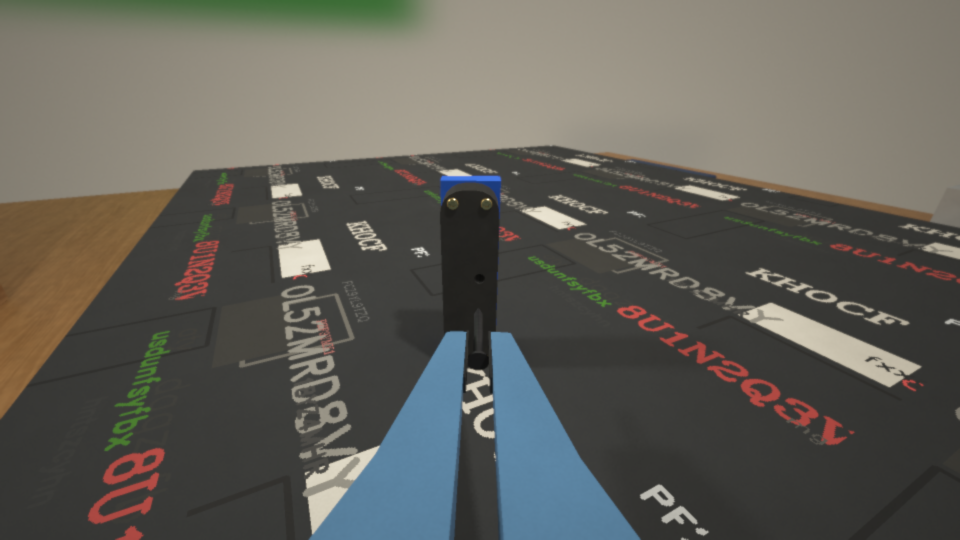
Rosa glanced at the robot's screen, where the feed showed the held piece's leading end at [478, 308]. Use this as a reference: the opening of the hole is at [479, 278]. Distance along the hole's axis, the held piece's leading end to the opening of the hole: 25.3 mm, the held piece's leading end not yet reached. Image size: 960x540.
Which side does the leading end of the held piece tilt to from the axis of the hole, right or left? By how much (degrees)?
0 degrees
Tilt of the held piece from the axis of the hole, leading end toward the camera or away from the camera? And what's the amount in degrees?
0 degrees
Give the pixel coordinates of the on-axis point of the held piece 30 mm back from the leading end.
[478, 355]
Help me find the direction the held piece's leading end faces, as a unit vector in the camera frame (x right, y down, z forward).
[0.01, -0.41, 0.91]
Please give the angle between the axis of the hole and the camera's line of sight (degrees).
26 degrees
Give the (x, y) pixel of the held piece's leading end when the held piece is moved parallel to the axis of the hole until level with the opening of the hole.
[478, 279]
